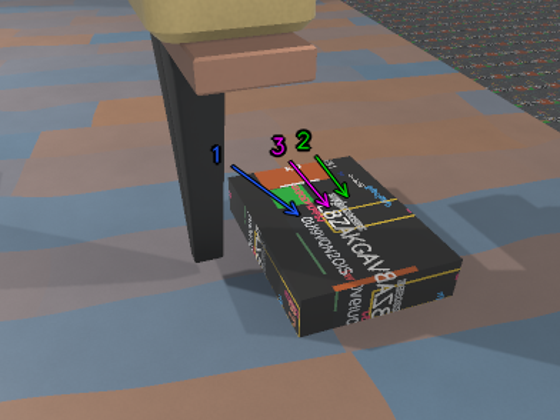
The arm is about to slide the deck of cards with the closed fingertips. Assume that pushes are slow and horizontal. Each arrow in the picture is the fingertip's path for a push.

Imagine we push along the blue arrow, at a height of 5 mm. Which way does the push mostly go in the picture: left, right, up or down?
right

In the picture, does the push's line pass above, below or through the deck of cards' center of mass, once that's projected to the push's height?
Through it

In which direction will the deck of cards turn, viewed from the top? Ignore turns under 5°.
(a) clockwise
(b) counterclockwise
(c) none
c
